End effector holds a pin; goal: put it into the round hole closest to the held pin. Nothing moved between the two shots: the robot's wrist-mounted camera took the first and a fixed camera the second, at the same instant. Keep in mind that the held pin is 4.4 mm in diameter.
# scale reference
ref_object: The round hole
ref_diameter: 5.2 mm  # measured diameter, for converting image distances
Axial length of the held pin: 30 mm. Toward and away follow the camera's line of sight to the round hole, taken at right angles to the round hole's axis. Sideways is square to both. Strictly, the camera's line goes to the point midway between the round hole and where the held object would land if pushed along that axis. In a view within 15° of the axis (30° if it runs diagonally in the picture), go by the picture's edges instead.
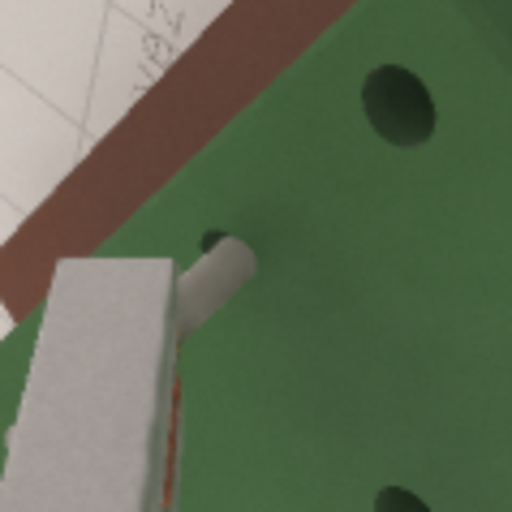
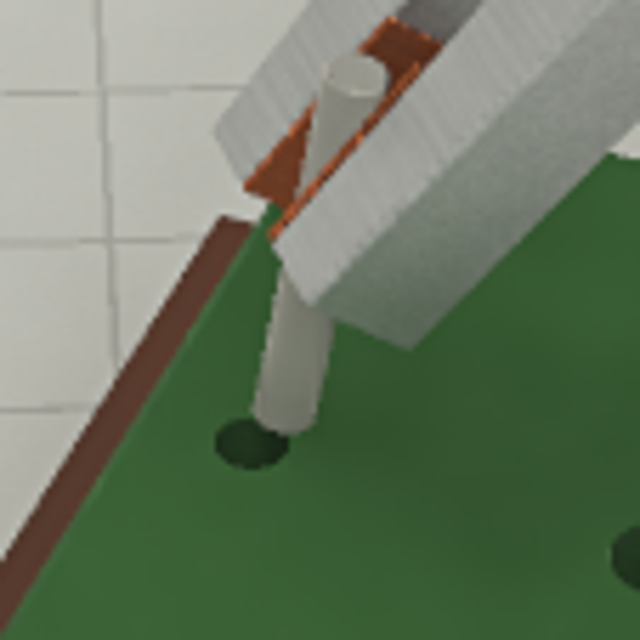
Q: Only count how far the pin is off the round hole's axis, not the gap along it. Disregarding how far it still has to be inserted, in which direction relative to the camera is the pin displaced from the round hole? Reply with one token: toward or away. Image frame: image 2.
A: away

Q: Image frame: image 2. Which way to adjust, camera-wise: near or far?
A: Near.

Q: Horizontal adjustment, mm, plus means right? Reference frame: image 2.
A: -2 mm

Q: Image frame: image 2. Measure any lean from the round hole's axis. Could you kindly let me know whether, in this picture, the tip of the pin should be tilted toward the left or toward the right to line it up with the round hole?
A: The tip should be tilted toward the right.

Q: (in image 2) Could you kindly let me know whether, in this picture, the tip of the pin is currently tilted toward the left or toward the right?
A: The tip is tilted toward the left.

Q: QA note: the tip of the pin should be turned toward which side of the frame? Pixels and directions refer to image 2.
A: Right
